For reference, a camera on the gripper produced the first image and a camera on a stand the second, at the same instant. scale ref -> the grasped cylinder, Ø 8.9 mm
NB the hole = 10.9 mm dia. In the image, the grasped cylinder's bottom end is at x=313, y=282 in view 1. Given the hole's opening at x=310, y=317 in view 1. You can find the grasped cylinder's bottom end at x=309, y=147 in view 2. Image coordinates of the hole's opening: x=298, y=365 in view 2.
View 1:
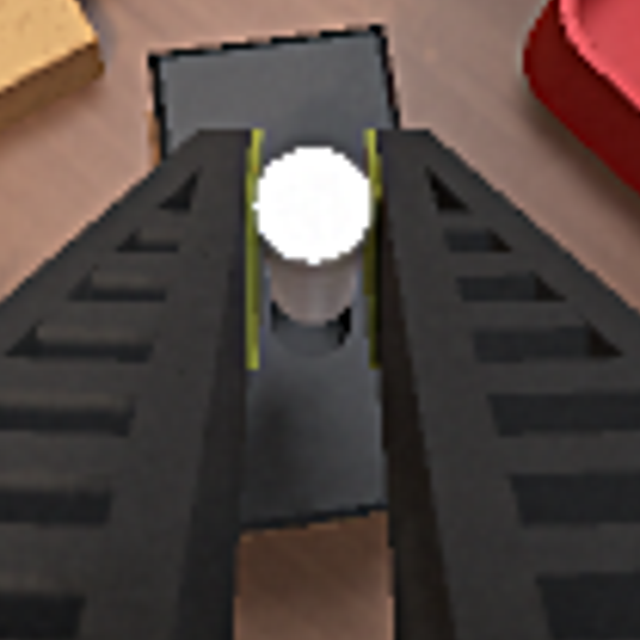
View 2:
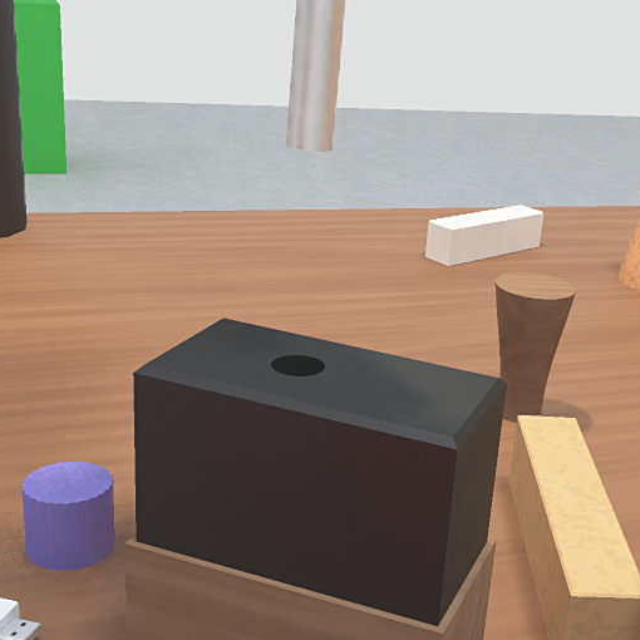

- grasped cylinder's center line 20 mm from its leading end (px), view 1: x=313, y=252
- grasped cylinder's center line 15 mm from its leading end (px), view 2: x=315, y=66
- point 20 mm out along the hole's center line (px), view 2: x=302, y=272
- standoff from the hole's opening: 44.2 mm
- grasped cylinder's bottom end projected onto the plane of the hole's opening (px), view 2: x=299, y=360
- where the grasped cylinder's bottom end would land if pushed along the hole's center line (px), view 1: x=292, y=327

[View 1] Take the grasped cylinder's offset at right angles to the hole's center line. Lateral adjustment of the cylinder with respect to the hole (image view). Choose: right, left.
Right

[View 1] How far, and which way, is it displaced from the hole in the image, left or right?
2.4 mm left

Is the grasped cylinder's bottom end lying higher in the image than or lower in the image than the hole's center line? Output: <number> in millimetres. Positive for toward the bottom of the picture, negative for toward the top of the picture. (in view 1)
1.4

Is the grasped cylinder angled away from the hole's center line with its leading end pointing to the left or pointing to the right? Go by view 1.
right
